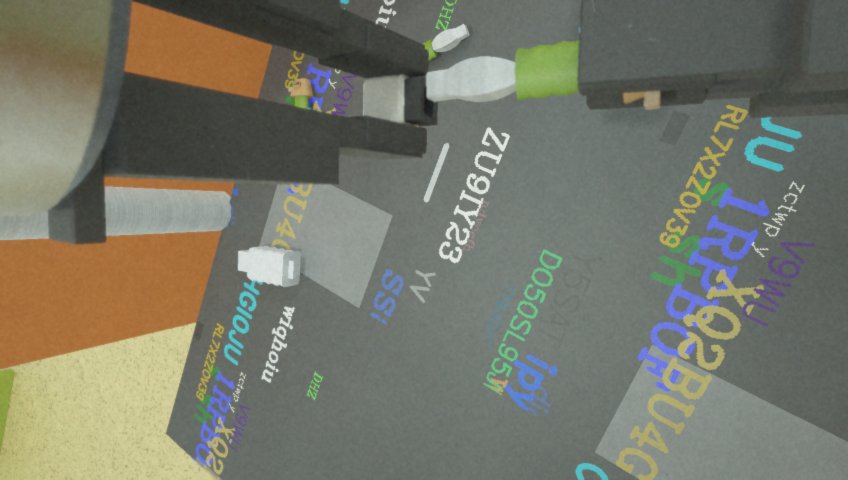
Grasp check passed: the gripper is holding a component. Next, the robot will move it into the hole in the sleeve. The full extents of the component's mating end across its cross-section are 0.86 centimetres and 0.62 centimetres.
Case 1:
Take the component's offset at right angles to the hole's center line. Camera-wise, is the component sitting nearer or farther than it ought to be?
nearer

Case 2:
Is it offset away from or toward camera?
Toward

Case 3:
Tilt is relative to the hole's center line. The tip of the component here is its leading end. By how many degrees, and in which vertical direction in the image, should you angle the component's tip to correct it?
1.7° up

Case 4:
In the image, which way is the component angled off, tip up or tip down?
Tip down

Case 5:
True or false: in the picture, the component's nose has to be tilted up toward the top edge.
True

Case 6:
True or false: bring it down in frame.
True

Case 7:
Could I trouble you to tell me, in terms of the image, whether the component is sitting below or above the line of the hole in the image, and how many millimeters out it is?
Above, 5 mm

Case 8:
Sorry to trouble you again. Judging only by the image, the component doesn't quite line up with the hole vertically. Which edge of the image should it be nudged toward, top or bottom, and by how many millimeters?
Bottom, 5 mm

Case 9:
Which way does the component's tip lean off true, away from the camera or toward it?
Toward

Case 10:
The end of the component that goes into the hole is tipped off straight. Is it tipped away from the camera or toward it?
toward

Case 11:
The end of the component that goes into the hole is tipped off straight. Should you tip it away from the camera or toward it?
away
